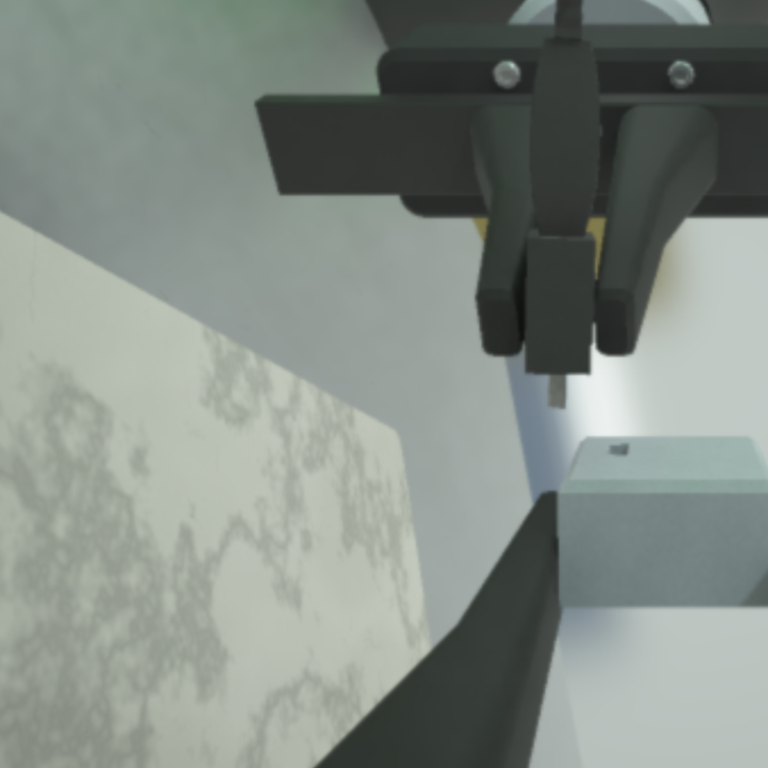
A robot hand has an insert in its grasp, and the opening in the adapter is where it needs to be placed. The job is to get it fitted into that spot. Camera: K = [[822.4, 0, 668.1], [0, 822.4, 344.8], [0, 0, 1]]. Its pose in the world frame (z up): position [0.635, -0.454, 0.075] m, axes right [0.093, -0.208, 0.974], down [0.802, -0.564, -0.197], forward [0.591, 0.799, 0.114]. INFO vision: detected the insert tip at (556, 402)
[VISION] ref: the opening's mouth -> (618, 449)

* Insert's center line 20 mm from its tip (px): (561, 255)
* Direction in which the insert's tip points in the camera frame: [-0.06, 0.98, 0.21]
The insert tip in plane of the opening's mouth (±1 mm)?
No
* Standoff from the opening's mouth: 7.4 mm
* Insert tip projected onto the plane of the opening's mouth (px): (557, 454)
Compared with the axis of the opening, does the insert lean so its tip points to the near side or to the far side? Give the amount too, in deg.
5 deg to the far side
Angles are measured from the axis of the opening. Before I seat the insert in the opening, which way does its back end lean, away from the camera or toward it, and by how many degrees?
Toward the camera, by 5 degrees.
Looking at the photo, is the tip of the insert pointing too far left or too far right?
It's pointing too far left.
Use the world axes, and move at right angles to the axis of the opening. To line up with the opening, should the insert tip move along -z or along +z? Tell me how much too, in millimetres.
8.3 mm +z
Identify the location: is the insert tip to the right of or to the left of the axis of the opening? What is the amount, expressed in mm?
8.4 mm left
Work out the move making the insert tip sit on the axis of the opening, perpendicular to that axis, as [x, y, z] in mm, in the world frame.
[2.2, 0.8, 8.3]
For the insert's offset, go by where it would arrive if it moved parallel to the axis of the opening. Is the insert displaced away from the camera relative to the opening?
No
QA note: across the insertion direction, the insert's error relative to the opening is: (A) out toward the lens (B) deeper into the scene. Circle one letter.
A
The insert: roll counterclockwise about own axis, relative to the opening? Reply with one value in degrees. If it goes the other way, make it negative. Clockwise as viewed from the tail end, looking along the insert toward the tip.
8
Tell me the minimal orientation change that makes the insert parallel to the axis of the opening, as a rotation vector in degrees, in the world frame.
[-2, -2, -5]
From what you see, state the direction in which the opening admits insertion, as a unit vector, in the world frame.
[0.87, -0.46, -0.18]
